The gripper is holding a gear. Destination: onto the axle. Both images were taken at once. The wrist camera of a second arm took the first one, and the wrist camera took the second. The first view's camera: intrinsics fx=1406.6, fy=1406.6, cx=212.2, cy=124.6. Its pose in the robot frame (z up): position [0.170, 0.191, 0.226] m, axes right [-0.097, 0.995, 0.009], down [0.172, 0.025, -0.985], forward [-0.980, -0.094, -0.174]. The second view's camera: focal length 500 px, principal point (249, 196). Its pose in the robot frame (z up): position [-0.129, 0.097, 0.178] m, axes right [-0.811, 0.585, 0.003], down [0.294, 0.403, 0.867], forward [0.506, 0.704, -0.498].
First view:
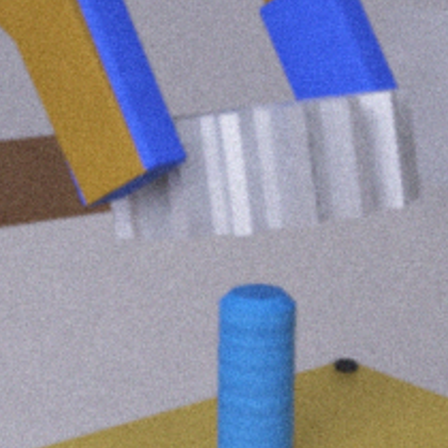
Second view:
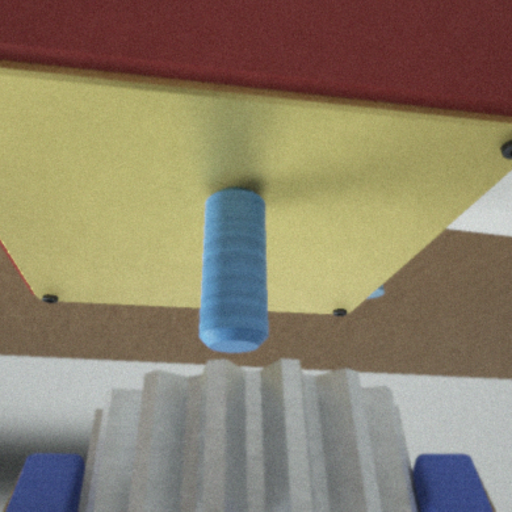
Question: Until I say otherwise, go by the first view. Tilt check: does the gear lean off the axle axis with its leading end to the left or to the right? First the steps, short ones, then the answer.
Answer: Leading end at (267, 215)
10 mm back along its center line: (260, 159)
If it were straight, that would be at (268, 159)
The difference has a component of 8.1 px to the left
At about 5.71 px/mm, that's 8.1 / 5.71 = 1.4 mm
Its rear end leans asin(1.4 / 10) = 8° that way, so its leading end points to the right
So: Right
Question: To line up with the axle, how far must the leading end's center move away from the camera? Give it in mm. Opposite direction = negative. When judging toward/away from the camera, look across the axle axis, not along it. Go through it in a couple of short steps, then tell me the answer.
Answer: The first view: leading end at (267, 215), axle at (257, 291)
The second view: leading end at (247, 419), axle at (233, 346)
Let g be the gap along the axis, d the offset away from the first view's camera, and s the offset to the right in the first view
s ≈ 1.6 mm
In the first view it looks 13.3 mm out along the axis: 0.96 g + 0.29 d = 13.3
In the second view it looks 2.7 mm across the axis (right is positive): 0.76 d + 0.65 s = 2.7
Solving: g = 13.2 mm, d = 2.2 mm
So: -2.2
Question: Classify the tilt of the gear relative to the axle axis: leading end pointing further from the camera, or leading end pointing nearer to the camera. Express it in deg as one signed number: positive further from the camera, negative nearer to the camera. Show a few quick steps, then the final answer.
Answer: Leading end at (267, 215)
10 mm back along its center line: (260, 159)
If it were straight, that would be at (268, 159)
The difference has a component of 1.6 px further from the camera
At about 1.13 px/mm, that's 1.6 / 1.13 = 1.4 mm
Its rear end leans asin(1.4 / 10) = 8° that way, so its leading end points nearer to the camera
So: -8
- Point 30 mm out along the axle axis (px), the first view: (260, 123)
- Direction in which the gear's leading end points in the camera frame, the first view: [0.13, 0.99, 0.03]
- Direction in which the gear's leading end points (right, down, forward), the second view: [-0.02, -0.75, 0.66]
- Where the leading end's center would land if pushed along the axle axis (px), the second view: (247, 346)
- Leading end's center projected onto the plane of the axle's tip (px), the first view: (266, 288)
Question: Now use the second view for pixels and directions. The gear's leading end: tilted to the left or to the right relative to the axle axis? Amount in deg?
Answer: 1° left
